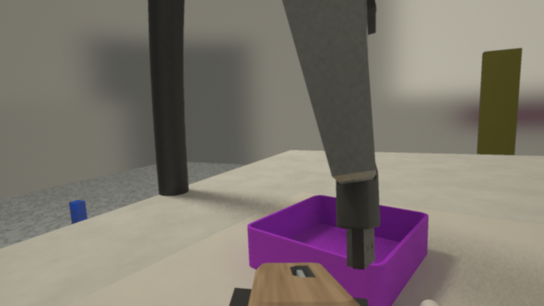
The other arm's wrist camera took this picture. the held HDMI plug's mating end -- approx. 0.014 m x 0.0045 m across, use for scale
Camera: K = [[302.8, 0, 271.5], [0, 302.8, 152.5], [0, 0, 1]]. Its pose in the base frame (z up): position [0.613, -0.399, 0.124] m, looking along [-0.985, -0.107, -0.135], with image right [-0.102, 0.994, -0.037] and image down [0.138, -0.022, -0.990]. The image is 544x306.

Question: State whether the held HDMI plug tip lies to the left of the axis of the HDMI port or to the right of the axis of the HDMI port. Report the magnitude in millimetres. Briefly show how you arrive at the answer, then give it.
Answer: Tip at [360, 264], HDMI port at [301, 270]
Gap along the axis ≈ 1.5 mm
Pushed straight in, it lands at [361, 270]
Its miss has a component of 60.1 px to the right
Scale that way ≈ 4.14 px/mm
Offset = 60.1 / 4.14 = 14.5 mm
Final answer: Right, 14.5 mm

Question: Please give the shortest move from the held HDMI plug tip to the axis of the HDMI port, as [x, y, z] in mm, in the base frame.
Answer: [1.5, -14.7, 0.5]

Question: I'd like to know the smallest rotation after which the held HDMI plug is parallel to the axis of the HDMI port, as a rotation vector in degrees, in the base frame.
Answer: [1, 0, 0]

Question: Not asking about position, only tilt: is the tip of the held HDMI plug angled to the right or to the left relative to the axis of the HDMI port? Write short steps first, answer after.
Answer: Tip at [360, 264]
10 mm back along its center line: [359, 222]
If it were straight, that would be at [358, 222]
The difference has a component of 1.1 px to the right
At about 4.1 px/mm, that's 1.1 / 4.1 = 0.3 mm
Its rear end leans asin(0.3 / 10) = 2° that way, so its tip points to the left
Final answer: Left

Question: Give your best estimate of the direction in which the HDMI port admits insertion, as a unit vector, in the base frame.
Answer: [0.32, 0.00, -0.95]

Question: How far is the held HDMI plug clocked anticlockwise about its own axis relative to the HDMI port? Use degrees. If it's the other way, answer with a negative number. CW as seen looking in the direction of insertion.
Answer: -28

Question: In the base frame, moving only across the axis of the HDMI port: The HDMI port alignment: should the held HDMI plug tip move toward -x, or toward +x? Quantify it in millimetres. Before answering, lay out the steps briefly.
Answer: Move to the right ≈ -14.5 mm, along [0.07, 1.00, 0.02]
Move away from the viewer ≈ -2.6 mm, along [-0.95, 0.07, -0.32]
x: -14.5 × 0.07 + -2.6 × -0.95 = 1.5 mm
Final answer: +x, 1.5 mm

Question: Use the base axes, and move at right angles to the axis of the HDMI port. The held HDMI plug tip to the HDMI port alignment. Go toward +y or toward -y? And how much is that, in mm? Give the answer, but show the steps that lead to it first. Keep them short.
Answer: Move to the right ≈ -14.5 mm, along [0.07, 1.00, 0.02]
Move away from the viewer ≈ -2.6 mm, along [-0.95, 0.07, -0.32]
y: -14.5 × 1.0 + -2.6 × 0.07 = -14.7 mm
Final answer: -y, 14.7 mm
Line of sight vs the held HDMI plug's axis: 81 degrees
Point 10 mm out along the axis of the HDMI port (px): [300, 229]
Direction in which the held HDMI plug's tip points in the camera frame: [-0.02, 0.98, -0.18]
